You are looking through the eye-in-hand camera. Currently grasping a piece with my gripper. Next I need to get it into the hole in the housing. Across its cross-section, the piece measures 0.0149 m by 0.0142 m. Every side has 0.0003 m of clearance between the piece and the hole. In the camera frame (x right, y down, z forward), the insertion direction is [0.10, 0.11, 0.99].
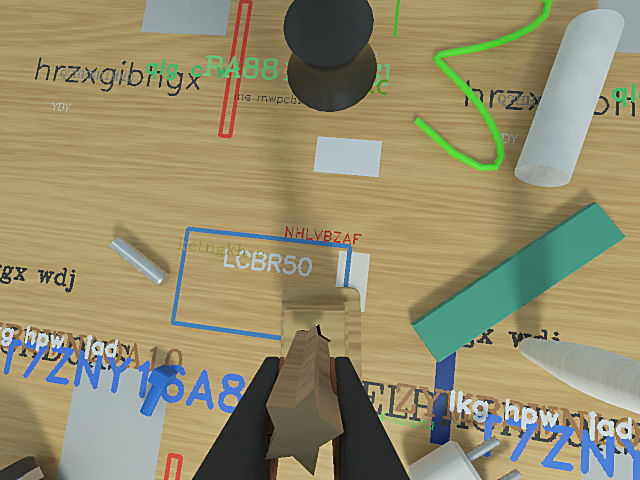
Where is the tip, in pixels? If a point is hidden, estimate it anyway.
(310, 340)

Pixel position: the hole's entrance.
(313, 340)

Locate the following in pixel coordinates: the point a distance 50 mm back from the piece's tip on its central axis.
(307, 367)

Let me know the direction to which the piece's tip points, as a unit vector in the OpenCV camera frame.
[0.00, 0.12, 0.99]

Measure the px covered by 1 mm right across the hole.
2.0

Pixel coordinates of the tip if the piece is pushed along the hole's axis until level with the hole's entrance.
(312, 337)

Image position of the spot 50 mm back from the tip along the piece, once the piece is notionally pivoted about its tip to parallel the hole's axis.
(293, 367)

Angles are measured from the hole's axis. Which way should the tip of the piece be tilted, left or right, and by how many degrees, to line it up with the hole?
Right, 5.3 degrees

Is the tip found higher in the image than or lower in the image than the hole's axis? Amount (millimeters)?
Higher, 1.3 mm

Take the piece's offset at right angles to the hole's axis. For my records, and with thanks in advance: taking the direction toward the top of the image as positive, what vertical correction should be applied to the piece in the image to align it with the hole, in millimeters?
-1.3 mm
